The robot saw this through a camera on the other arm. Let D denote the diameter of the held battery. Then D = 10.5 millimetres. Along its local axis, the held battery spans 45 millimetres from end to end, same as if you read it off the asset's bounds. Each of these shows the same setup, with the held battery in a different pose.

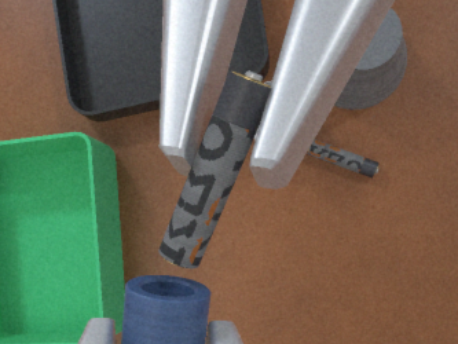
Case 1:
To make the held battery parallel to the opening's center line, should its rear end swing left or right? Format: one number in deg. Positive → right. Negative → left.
-16
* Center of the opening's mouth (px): (168,287)
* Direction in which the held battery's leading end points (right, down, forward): [-0.34, 0.86, 0.38]

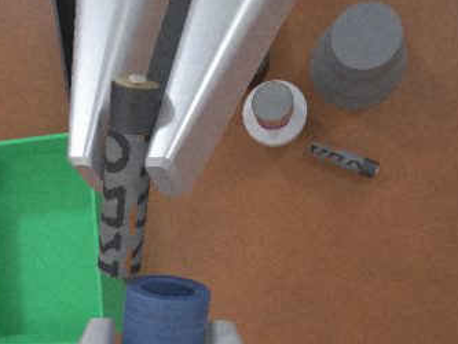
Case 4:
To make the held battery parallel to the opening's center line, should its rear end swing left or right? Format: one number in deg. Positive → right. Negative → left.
-2
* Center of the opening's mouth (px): (168,287)
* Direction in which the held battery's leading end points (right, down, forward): [-0.11, 0.88, 0.47]

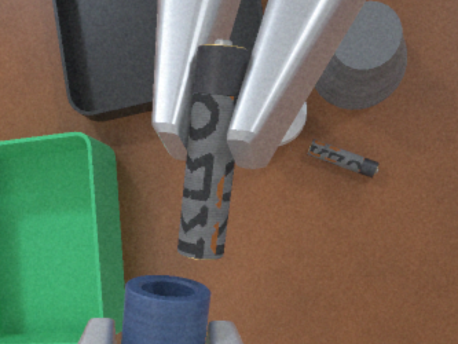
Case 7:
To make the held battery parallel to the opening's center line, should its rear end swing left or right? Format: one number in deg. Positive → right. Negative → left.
0
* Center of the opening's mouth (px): (168,287)
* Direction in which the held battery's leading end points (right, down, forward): [-0.08, 0.96, 0.28]
